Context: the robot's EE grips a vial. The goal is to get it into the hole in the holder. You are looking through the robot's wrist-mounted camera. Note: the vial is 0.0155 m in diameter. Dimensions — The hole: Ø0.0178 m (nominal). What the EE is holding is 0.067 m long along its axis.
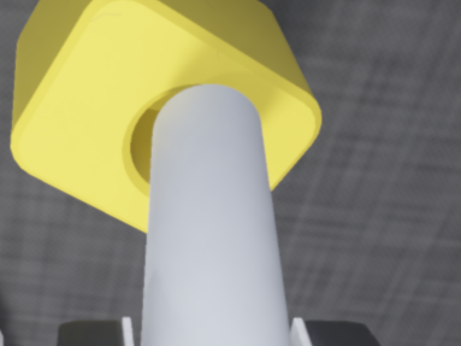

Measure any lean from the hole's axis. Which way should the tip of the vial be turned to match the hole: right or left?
Left

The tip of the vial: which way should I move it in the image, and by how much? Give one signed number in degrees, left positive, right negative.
6°

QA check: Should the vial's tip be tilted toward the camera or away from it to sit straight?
The tip should be tilted 2° toward the camera.

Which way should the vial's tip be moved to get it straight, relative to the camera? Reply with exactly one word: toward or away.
toward

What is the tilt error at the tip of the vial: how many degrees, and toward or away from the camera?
2° away from the camera

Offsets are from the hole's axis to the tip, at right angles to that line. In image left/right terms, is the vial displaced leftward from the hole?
No

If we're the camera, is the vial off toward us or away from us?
toward us
